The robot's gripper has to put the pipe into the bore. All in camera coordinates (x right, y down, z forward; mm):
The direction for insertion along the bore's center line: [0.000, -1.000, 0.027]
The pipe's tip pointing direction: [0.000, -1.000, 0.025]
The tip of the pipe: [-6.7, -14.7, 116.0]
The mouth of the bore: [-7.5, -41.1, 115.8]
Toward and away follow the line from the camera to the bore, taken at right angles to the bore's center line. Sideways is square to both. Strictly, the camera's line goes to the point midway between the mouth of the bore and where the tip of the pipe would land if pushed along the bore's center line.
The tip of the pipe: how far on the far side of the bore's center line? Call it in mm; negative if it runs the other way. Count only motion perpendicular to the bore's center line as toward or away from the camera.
0.9
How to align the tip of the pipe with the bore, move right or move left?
left
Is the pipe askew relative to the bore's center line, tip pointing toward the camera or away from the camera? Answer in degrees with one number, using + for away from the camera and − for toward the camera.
-0.1
